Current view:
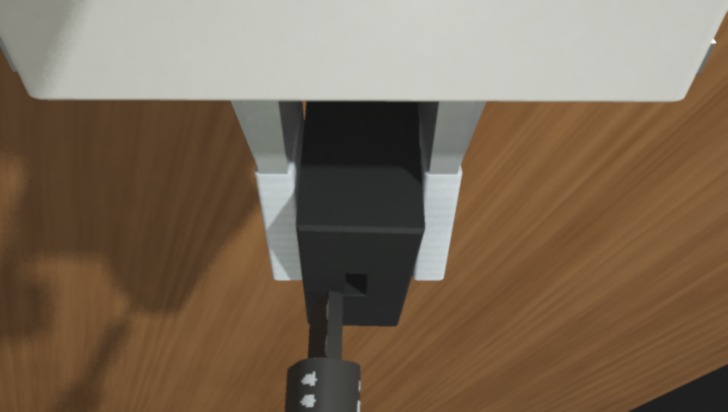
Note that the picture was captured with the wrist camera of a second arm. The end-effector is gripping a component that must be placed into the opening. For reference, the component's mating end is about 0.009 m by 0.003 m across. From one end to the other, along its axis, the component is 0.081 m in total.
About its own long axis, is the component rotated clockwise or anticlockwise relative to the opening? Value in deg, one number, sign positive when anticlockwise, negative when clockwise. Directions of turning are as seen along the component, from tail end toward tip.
-25

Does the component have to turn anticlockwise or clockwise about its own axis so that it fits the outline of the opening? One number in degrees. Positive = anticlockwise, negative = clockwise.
+25

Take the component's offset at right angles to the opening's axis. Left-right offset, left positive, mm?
5.7 mm

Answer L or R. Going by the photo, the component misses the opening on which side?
L

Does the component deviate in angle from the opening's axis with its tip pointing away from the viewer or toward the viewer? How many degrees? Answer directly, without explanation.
0 degrees

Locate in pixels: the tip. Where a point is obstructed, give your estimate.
(326, 299)

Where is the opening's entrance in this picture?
(355, 285)

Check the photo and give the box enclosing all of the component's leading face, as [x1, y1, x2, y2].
[311, 290, 342, 307]

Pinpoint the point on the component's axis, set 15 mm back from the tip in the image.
(323, 377)

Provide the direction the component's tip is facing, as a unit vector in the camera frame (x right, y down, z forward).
[0.00, -0.85, 0.53]

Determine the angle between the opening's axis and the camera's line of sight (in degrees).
66 degrees

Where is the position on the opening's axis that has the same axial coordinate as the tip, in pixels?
(355, 298)

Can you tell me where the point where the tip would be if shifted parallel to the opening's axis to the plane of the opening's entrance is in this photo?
(327, 286)
